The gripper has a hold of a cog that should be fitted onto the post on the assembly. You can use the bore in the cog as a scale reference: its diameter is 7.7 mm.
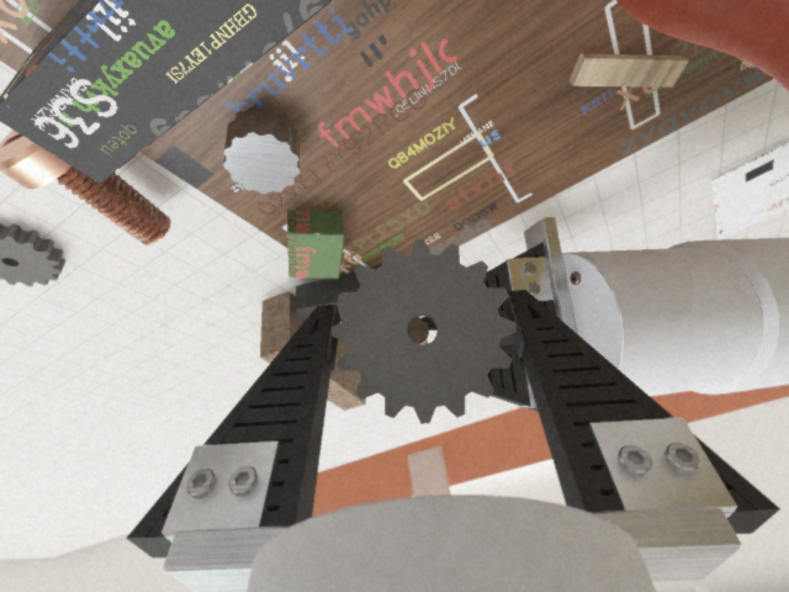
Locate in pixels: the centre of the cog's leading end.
[422, 330]
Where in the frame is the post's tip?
[416, 331]
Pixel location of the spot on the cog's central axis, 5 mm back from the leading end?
[422, 329]
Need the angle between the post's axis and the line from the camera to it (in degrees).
7
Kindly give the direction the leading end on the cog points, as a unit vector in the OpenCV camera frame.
[0.07, 0.11, 0.99]
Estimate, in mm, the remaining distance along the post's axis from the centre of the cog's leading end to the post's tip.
Can't tell exactly when looking along the axis: about 3 to 16 mm. A side view would settle it.
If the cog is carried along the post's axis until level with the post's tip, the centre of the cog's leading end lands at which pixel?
[422, 332]
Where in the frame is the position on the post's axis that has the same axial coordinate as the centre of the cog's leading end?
[416, 328]
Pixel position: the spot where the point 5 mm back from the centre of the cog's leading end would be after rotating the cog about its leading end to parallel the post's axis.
[423, 328]
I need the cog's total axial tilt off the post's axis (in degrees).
5
